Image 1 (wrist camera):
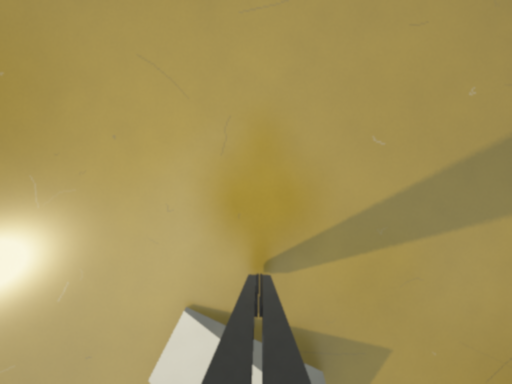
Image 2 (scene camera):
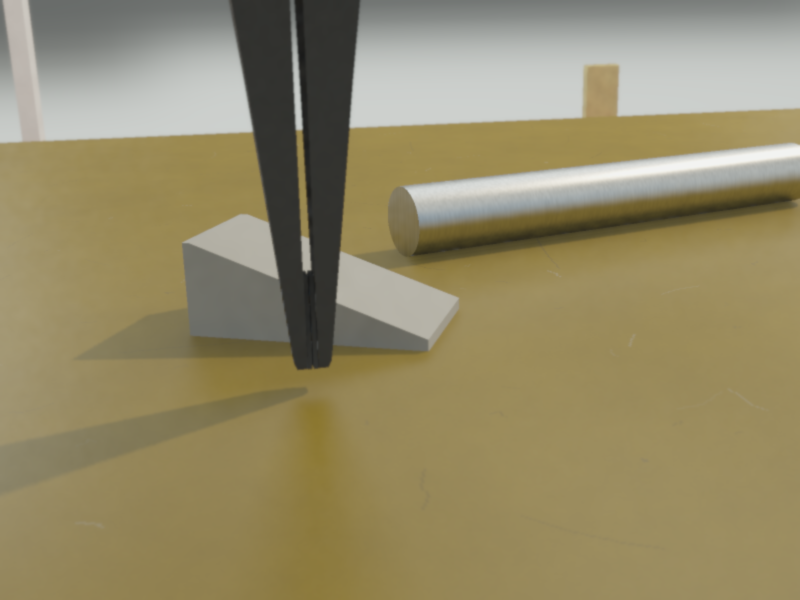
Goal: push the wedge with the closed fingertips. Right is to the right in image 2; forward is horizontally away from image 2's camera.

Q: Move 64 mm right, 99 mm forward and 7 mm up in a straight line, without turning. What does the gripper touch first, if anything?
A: The wedge
